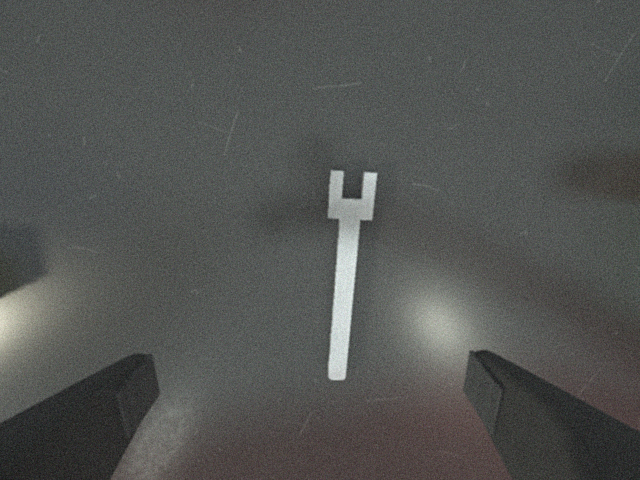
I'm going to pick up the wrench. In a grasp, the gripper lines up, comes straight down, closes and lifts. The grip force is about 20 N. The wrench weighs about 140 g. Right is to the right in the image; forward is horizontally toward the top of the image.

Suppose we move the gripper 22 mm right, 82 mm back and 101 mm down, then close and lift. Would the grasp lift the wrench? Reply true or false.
true
